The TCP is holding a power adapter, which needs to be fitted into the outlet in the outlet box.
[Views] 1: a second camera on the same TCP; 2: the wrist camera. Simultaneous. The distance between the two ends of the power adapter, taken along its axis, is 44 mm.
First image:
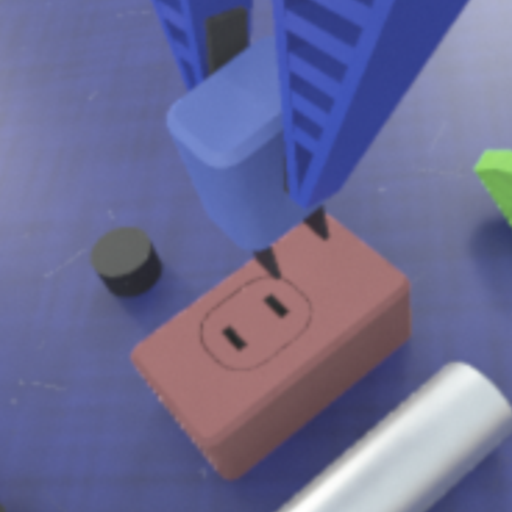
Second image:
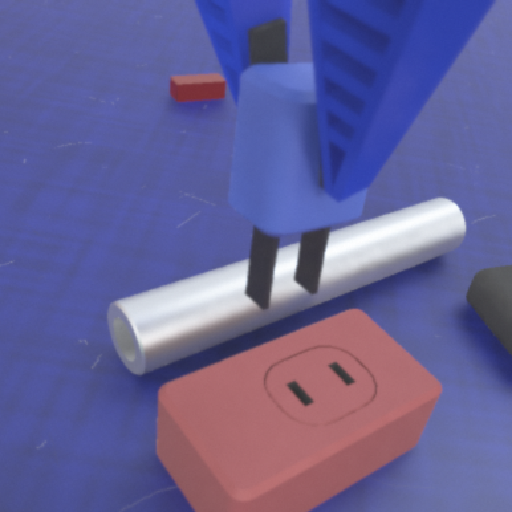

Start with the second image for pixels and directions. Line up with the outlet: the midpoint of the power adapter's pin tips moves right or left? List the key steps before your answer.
Lower end at (281, 295), outlet at (321, 383)
Gap along the axis ≈ 24.6 mm
Pushed straight in, it lands at (265, 376)
Its miss has a component of 55.7 px left
Scale that way ≈ 4.3 px/mm
Offset = 55.7 / 4.3 = 13.0 mm
Answer: right
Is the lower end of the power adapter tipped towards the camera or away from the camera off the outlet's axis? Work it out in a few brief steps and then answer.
If it were straight, the power adapter would be seen about 51° from end-on
It's seen about 57° from end-on
Its tail end leans 57 - 51 = 6° away from the camera, so its lower end points towards the camera
Answer: towards
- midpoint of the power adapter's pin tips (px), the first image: (293, 250)
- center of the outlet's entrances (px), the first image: (255, 321)
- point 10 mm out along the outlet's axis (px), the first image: (246, 297)
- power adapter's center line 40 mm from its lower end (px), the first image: (253, 112)
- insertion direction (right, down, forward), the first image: [0.19, 0.52, 0.83]
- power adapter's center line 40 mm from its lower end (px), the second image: (314, 101)
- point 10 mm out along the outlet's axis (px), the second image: (329, 353)
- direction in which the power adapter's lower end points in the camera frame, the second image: [-0.16, 0.81, 0.56]
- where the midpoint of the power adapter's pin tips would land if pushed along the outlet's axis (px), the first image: (310, 316)
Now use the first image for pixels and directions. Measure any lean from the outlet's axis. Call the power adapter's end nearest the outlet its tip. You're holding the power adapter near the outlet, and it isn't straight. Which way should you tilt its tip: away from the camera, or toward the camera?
toward
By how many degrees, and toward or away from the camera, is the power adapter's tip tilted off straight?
7 degrees, away from the camera.
